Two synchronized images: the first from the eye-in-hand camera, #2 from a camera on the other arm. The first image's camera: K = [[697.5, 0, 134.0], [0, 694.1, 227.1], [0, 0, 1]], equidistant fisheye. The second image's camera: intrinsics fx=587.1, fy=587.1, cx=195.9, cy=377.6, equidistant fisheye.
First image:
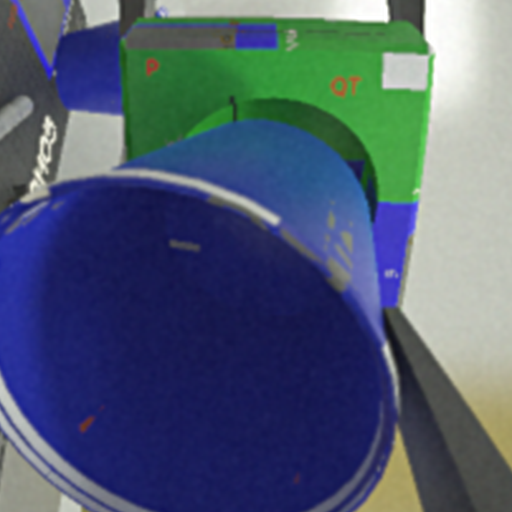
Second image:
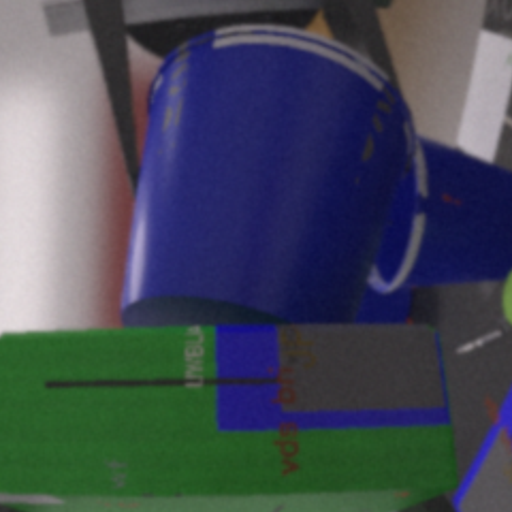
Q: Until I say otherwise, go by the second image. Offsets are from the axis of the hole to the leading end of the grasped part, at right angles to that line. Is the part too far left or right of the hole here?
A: right

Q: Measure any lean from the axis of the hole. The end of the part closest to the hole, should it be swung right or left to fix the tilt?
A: It should be swung right.

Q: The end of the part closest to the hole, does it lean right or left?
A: It leans left.

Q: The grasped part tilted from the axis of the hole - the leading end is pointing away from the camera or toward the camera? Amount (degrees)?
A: away, 2.2 deg

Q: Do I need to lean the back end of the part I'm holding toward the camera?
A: No.
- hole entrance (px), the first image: [271, 200]
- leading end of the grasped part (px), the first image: [262, 224]
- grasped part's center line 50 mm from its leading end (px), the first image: [194, 336]
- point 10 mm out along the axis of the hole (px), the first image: [272, 218]
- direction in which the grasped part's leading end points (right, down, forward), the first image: [0.40, -0.42, 0.81]
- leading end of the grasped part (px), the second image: [227, 347]
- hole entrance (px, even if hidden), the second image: [218, 396]
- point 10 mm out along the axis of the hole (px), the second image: [217, 356]
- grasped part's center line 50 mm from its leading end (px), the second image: [268, 180]
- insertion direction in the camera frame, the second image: [0.01, 0.95, -0.32]
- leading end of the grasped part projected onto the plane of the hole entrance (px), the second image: [229, 396]
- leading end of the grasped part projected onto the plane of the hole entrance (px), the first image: [262, 201]
